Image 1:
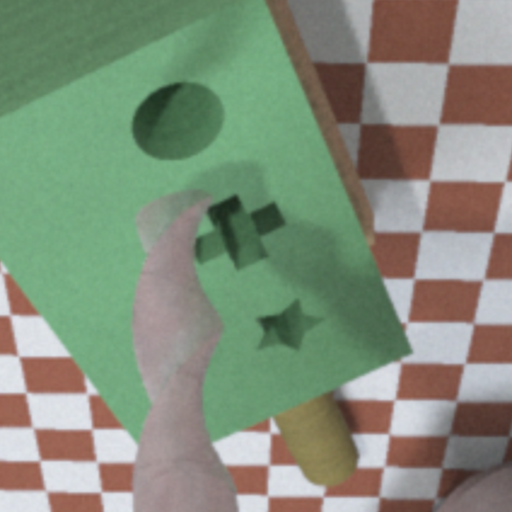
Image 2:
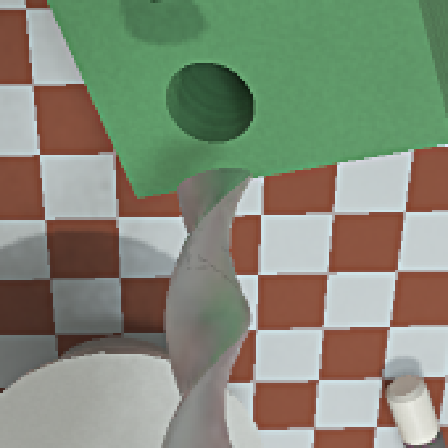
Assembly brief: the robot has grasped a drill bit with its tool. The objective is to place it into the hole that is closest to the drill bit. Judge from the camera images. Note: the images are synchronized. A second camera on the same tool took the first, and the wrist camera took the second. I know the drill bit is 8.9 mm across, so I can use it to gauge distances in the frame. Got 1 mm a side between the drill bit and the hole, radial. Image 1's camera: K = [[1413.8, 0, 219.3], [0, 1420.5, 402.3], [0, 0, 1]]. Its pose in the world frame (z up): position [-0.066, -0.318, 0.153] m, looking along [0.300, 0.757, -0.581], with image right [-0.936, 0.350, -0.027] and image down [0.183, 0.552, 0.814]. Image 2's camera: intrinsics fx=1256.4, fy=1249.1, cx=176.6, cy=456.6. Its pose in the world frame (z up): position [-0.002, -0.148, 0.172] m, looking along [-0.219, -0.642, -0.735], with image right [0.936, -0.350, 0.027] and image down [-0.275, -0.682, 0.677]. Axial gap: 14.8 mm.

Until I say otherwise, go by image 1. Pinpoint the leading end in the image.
(173, 209)
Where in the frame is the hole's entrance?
(178, 122)
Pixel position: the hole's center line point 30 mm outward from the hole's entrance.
(245, 303)
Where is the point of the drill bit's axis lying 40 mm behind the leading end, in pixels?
(184, 477)
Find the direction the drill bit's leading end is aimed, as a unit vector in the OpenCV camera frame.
[-0.05, -0.67, 0.74]
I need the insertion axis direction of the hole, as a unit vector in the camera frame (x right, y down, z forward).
[-0.24, -0.73, 0.64]
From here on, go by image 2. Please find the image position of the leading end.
(214, 183)
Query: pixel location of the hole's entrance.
(210, 103)
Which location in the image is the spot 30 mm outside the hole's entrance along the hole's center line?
(144, 261)
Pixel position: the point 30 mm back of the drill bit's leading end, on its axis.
(204, 396)
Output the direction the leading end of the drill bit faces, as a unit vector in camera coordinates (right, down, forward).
[0.05, -0.82, 0.57]
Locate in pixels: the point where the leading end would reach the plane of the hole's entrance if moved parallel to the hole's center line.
(242, 110)
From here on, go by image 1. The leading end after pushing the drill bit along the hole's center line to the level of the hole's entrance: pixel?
(144, 125)
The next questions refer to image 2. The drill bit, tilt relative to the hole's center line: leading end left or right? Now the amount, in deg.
Left, 13°
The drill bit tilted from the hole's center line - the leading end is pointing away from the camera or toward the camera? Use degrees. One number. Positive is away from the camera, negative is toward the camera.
-3
